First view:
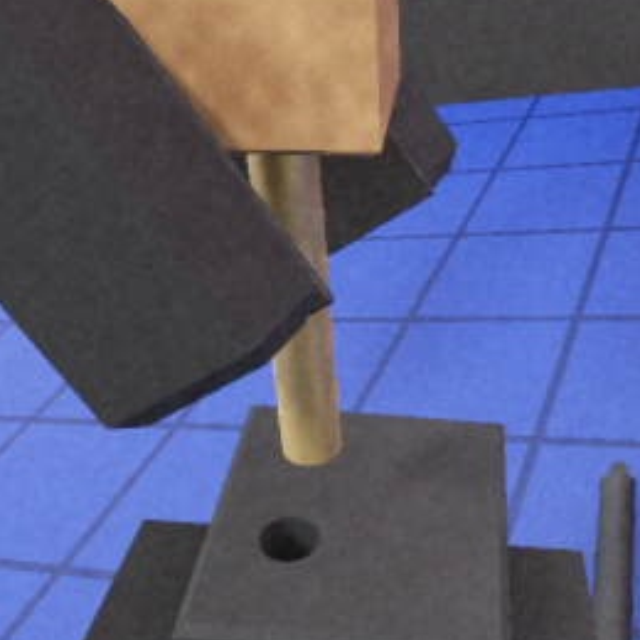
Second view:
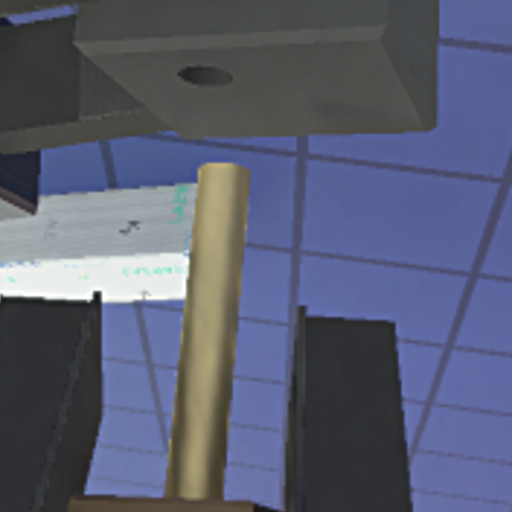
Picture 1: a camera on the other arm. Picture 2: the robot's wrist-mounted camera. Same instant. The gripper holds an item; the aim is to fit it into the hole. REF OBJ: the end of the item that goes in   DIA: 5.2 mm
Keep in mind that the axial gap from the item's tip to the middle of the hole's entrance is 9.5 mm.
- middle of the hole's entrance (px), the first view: (289, 538)
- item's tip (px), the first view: (312, 446)
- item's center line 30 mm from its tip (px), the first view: (279, 124)
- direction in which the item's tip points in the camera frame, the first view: [-0.01, 0.85, 0.53]
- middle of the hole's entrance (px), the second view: (205, 76)
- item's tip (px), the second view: (224, 171)
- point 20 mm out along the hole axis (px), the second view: (186, 274)
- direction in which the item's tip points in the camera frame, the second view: [0.06, -0.90, 0.44]
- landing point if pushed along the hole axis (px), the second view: (232, 81)
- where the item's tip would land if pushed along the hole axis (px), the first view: (312, 522)
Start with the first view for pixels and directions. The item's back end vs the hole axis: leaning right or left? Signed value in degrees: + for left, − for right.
+4
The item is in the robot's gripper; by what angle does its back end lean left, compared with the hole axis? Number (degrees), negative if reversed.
+4
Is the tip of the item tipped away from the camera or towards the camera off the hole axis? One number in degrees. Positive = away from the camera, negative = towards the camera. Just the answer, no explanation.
-2
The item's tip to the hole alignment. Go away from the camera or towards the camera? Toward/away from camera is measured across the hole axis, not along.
towards
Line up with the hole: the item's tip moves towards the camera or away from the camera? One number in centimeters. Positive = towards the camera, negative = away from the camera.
+0.19
